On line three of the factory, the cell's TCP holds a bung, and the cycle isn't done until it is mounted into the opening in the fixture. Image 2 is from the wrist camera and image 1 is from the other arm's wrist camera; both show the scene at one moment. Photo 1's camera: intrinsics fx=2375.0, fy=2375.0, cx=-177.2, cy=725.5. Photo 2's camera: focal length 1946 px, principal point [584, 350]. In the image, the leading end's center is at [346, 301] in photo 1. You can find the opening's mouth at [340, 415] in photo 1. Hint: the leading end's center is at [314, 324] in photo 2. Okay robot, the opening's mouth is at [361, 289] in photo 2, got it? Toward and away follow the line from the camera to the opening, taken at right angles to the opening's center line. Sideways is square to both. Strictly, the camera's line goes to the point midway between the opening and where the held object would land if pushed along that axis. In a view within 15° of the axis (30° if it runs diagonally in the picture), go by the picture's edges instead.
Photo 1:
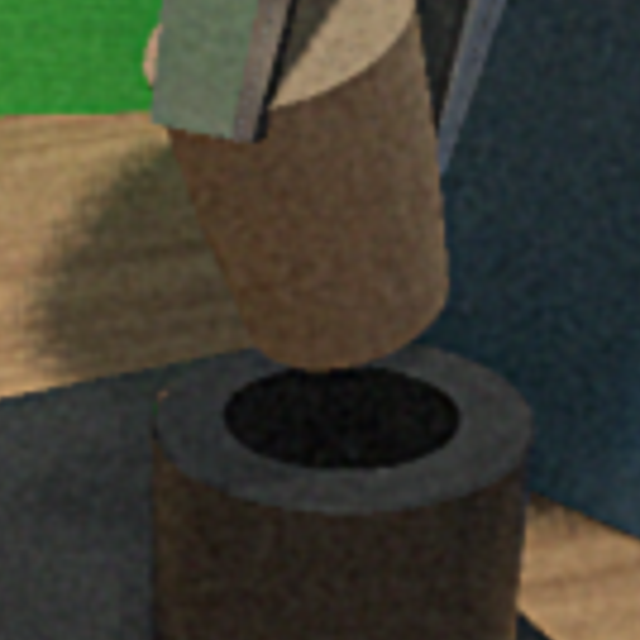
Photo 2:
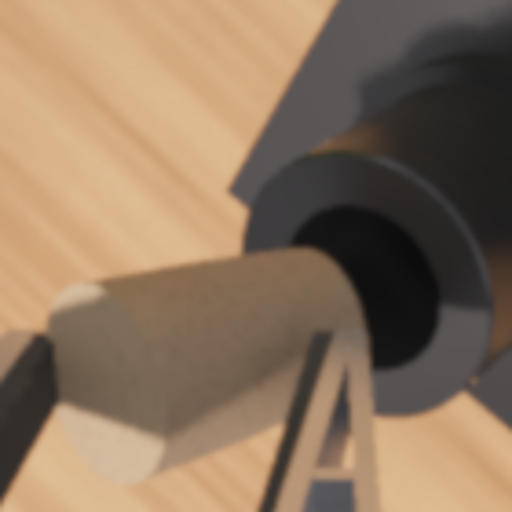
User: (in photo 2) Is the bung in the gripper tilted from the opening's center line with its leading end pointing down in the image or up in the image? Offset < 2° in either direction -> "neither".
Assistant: Down
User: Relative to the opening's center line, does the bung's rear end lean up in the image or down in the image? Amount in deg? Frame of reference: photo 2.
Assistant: Up, 16°
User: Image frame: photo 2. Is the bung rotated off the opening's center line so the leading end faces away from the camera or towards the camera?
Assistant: Towards
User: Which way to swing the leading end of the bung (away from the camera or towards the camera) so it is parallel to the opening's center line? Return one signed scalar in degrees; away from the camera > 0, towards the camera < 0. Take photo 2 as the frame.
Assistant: 12
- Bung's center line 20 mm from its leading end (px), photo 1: [287, 73]
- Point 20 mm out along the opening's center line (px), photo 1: [354, 160]
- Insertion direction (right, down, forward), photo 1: [0.07, 0.83, 0.56]
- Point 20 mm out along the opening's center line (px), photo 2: [253, 368]
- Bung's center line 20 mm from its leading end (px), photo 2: [137, 374]
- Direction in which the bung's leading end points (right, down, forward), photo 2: [0.67, -0.23, 0.70]
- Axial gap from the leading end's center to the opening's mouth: 9 mm
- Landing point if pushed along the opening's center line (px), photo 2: [361, 289]
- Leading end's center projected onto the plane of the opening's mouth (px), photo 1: [340, 415]
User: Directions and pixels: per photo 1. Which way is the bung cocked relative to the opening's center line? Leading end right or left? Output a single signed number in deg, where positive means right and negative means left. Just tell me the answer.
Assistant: 13
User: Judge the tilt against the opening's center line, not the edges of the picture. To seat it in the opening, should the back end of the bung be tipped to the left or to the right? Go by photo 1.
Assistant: right
